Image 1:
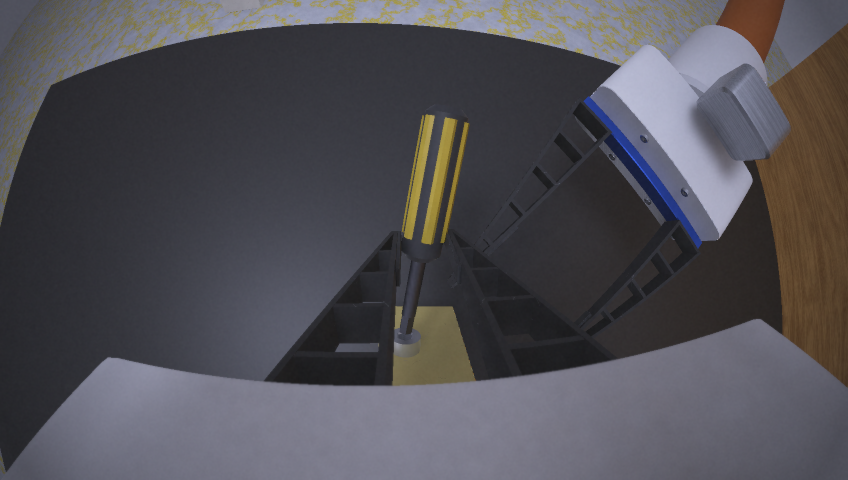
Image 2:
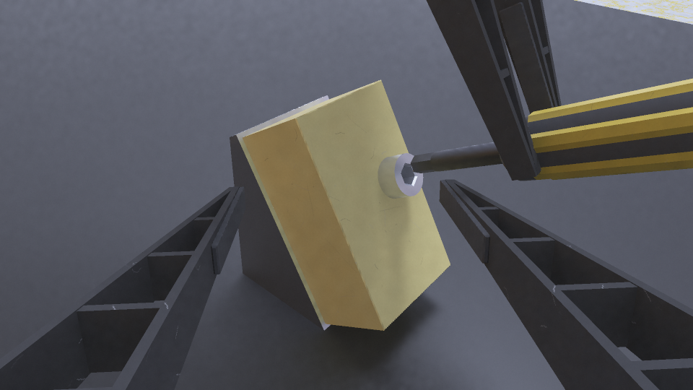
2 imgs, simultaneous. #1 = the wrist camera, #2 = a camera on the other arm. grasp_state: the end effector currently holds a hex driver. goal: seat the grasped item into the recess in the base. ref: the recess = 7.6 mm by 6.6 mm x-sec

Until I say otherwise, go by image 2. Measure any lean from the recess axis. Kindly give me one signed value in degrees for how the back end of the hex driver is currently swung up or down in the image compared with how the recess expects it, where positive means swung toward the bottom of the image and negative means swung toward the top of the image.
+2°
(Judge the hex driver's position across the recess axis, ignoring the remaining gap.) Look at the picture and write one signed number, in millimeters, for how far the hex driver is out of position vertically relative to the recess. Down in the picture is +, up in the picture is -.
-3.0 mm
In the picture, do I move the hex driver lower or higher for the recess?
Move it lower in the picture.
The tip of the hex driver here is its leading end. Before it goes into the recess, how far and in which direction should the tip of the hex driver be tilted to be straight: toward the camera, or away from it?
7° toward the camera
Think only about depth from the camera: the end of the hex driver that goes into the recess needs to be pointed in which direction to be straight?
Toward the camera
